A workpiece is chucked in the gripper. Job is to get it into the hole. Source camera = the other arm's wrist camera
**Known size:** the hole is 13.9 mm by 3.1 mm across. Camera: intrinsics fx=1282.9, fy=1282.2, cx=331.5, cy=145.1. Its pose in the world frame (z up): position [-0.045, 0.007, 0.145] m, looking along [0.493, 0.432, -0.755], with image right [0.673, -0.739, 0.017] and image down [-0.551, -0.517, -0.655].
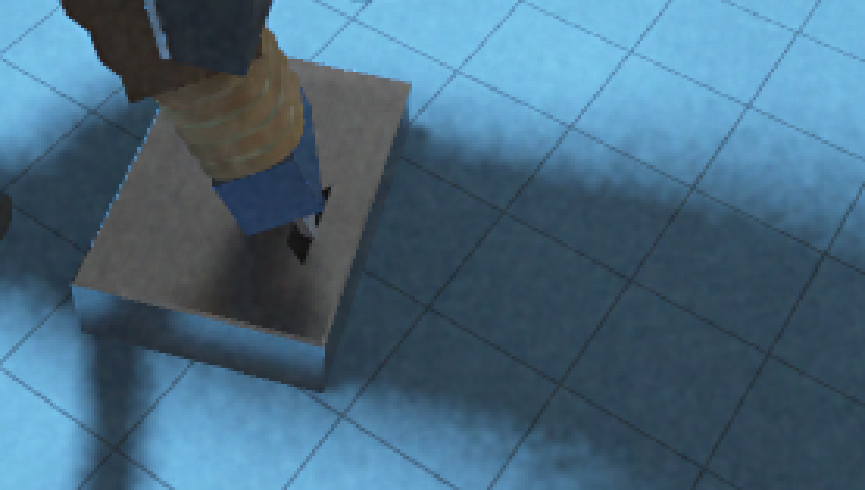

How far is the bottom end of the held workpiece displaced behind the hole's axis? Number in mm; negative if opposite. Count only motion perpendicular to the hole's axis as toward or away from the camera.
0
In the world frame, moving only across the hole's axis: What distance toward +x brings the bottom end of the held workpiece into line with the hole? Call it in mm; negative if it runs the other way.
0
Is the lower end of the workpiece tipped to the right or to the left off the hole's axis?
right
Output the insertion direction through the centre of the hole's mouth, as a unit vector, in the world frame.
[0.00, 0.00, -1.00]
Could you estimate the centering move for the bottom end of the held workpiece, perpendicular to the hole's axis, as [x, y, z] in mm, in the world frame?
[-0.1, 0.1, 0.0]
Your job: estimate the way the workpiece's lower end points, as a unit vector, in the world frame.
[0.24, -0.28, -0.93]
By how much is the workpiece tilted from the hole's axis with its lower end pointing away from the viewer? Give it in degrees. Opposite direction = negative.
-1
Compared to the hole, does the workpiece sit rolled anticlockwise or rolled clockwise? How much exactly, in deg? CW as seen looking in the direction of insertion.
22° anticlockwise
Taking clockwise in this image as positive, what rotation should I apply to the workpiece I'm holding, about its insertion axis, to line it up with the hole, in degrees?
+22°
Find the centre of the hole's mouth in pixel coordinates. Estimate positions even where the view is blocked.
(306, 222)
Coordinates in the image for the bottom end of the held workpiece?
(308, 213)
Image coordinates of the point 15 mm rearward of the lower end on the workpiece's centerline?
(262, 141)
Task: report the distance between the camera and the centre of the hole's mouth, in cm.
16.8 cm
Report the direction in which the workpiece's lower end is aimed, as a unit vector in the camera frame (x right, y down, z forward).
[0.35, 0.62, 0.70]
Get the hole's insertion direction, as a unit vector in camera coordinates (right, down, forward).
[-0.02, 0.65, 0.76]
